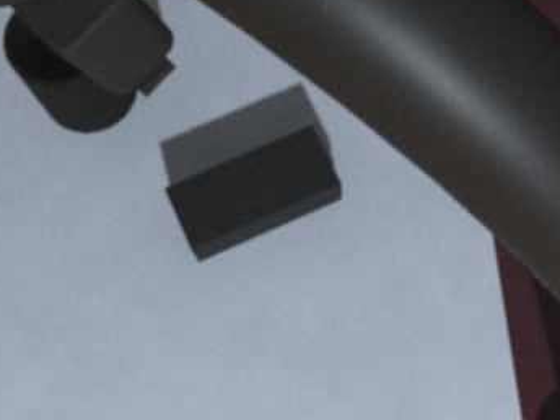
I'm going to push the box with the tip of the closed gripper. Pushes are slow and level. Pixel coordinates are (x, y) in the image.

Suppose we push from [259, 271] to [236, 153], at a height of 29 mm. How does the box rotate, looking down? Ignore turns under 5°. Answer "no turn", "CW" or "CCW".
CW
